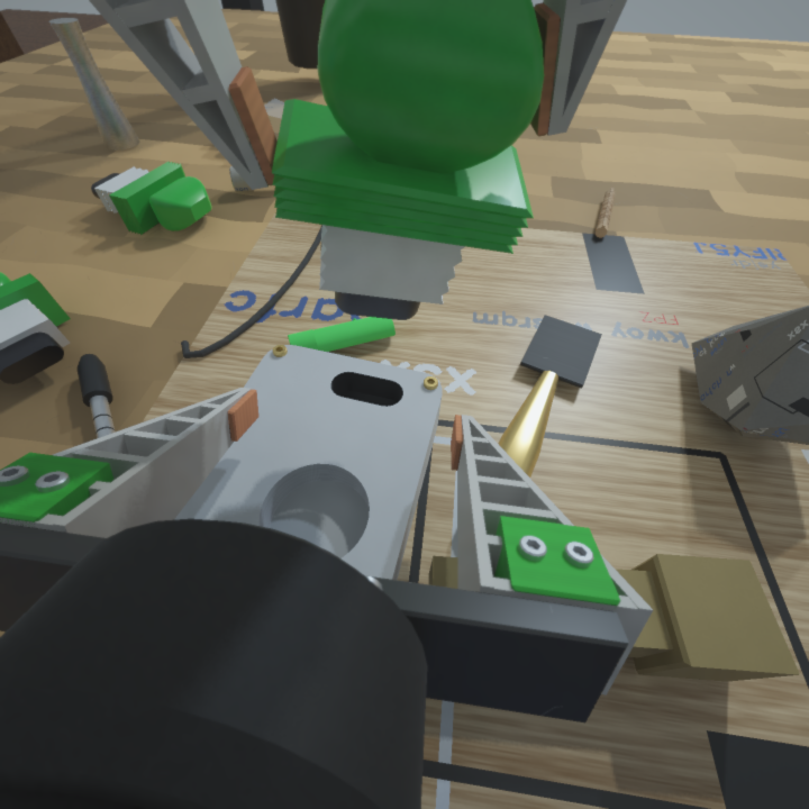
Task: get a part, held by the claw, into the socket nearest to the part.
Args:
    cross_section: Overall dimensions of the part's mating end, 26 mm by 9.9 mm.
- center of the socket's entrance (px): (366, 388)
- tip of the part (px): (376, 305)
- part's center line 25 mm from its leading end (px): (390, 241)
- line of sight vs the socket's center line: 40°
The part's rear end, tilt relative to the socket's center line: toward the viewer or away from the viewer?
toward
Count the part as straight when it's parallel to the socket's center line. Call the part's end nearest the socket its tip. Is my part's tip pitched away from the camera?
Yes.
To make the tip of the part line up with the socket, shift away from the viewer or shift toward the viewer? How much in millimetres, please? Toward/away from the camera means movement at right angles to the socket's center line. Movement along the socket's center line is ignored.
2 mm away
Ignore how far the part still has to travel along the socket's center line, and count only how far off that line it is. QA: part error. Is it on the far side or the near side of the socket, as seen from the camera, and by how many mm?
Near side, 2 mm
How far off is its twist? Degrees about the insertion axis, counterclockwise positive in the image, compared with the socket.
+18
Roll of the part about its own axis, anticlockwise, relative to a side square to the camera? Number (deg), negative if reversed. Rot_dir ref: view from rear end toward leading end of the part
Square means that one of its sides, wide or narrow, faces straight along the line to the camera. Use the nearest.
10
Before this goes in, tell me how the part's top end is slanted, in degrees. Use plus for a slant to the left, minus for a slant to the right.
-10°
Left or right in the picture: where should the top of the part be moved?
Left
